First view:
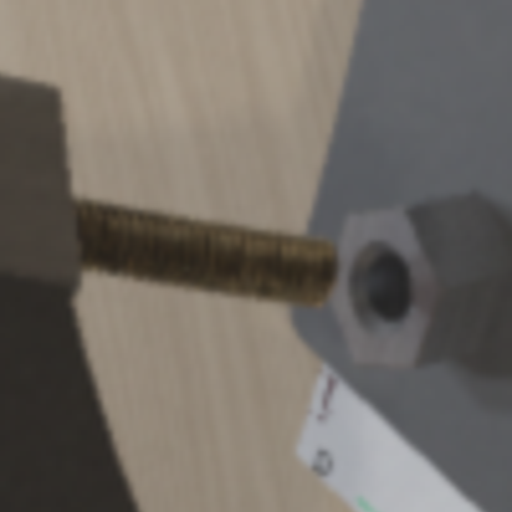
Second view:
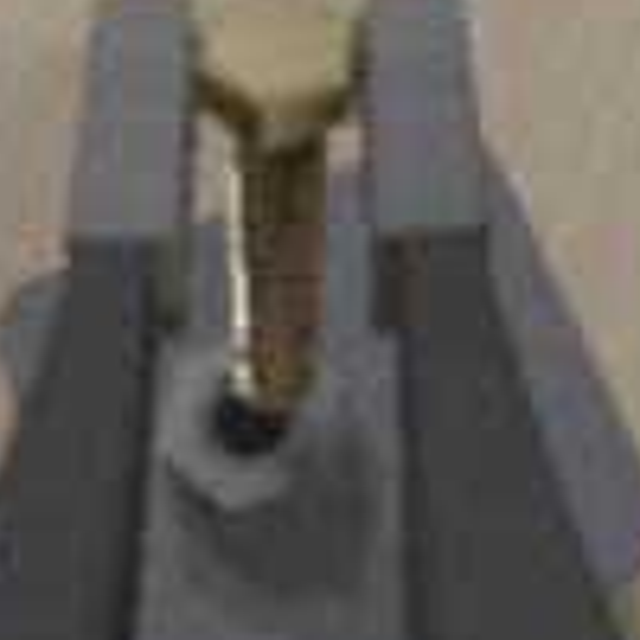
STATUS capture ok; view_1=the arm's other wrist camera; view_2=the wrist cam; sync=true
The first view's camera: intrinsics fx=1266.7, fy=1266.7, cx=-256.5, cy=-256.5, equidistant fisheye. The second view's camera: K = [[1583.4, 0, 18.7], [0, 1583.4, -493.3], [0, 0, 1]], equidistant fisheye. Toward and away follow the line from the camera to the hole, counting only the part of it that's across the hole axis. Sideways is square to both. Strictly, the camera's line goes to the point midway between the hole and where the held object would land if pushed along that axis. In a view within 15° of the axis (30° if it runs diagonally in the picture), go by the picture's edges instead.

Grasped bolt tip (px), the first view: [322, 274]
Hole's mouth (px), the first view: [379, 289]
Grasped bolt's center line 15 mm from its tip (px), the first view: [203, 255]
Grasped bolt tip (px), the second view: [277, 378]
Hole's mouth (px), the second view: [250, 417]
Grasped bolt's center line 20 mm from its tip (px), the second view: [279, 261]
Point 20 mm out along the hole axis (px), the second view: [232, 365]
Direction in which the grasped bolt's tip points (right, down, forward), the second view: [0.10, 0.90, 0.42]
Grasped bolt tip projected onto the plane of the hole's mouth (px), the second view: [284, 403]
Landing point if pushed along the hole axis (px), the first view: [387, 260]
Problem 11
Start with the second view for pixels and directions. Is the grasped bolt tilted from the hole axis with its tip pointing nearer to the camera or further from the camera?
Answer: Nearer
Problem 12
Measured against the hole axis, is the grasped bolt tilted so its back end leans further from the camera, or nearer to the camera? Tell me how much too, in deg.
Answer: Further, 15.1°
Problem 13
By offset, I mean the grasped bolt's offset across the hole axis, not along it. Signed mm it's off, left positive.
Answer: -3.7 mm
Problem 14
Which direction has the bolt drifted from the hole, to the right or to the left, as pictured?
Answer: It has drifted to the right.
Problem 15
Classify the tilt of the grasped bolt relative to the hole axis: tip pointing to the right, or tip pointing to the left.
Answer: Left
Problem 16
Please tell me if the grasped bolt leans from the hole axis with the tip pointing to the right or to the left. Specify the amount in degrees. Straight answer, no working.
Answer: Left, 8.9°
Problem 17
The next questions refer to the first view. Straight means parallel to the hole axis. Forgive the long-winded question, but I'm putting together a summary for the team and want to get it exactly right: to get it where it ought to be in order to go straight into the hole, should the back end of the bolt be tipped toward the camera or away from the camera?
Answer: Toward
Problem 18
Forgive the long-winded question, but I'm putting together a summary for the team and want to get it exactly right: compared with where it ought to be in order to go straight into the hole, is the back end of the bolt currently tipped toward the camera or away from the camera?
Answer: Away
